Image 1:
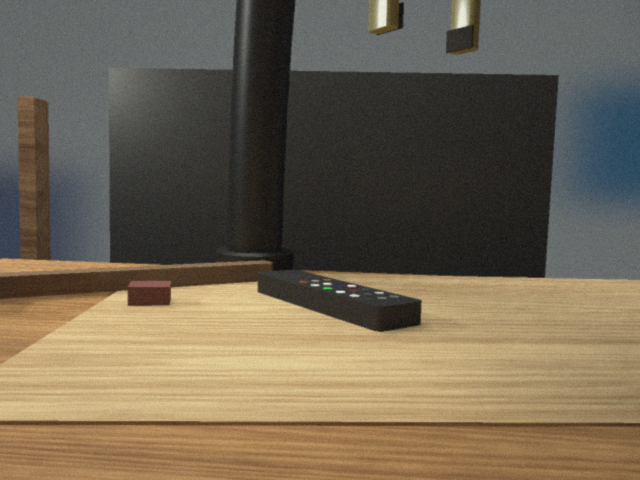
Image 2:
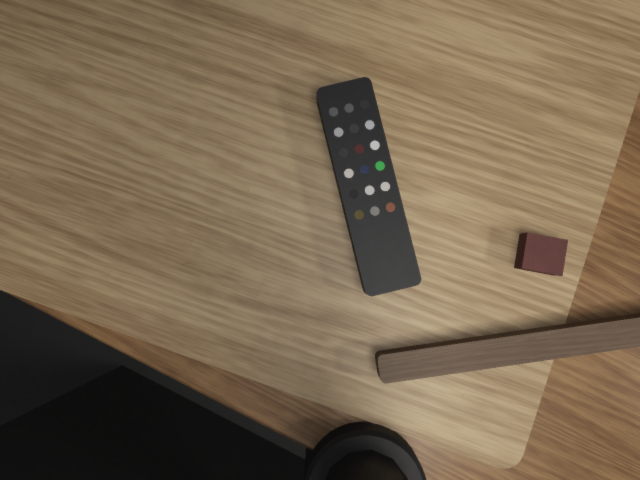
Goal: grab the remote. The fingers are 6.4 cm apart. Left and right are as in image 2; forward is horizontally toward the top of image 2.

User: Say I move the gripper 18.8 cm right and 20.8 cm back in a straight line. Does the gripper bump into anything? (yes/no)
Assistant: no
